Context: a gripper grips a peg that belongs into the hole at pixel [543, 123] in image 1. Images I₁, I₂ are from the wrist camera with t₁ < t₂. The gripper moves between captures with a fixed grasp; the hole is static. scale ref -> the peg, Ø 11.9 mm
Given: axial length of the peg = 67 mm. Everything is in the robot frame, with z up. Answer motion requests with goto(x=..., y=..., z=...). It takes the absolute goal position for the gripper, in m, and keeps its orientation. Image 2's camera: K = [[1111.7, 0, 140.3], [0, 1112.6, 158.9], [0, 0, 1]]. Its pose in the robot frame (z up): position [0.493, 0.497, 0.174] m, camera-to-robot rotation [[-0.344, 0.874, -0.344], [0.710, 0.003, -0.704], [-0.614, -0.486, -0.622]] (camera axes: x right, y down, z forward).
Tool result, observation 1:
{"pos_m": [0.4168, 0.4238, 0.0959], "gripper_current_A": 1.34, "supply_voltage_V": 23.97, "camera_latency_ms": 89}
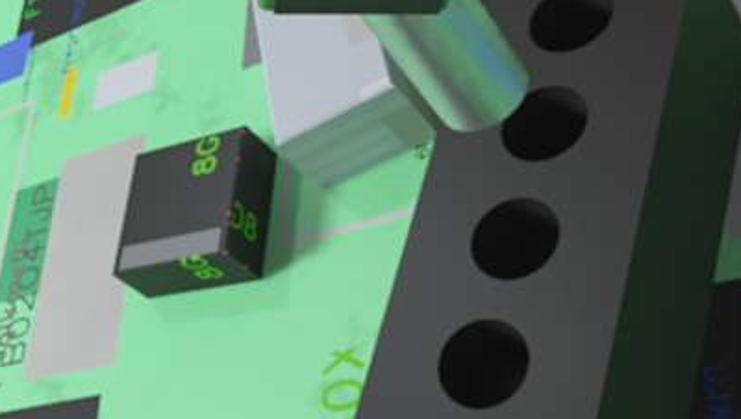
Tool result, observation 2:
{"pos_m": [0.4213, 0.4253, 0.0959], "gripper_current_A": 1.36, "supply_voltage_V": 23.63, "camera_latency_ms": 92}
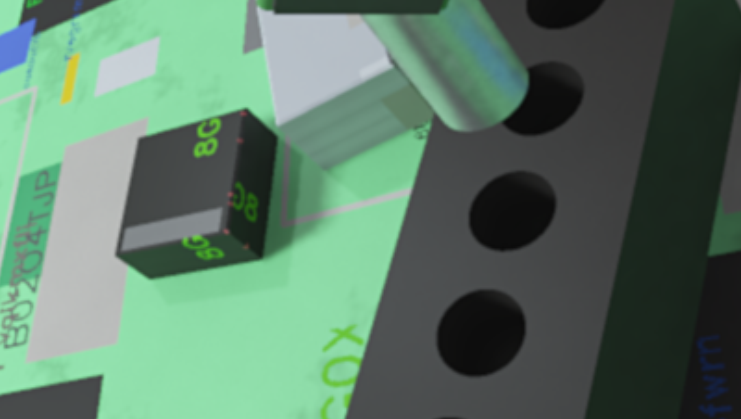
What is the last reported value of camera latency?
92 ms

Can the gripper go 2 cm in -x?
goto(x=0.4013, y=0.4253, z=0.0959)
